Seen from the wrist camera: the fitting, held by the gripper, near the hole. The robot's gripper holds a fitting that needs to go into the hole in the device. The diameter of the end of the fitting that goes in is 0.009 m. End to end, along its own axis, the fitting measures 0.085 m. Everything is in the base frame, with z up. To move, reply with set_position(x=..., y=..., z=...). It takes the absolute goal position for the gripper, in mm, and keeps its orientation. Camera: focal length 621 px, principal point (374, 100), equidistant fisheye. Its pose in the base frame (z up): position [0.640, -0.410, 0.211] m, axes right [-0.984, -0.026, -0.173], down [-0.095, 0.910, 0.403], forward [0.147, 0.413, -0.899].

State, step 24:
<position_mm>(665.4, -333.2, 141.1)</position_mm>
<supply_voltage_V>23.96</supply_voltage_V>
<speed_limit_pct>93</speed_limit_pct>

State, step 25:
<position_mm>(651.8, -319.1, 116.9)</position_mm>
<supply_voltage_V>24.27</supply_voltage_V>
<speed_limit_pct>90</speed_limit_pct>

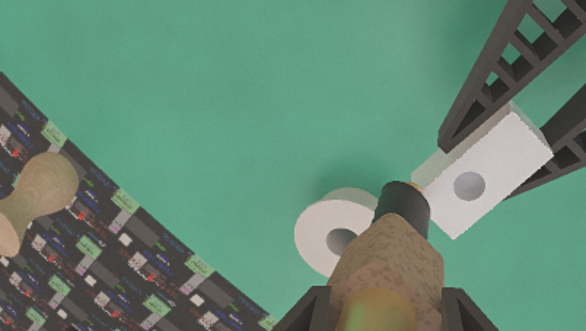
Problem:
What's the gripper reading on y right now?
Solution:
-319.1

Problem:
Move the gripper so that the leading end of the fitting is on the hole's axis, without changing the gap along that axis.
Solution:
set_position(x=634.3, y=-322.4, z=114.7)

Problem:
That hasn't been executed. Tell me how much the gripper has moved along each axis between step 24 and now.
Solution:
(-13.6, 14.1, -24.2)
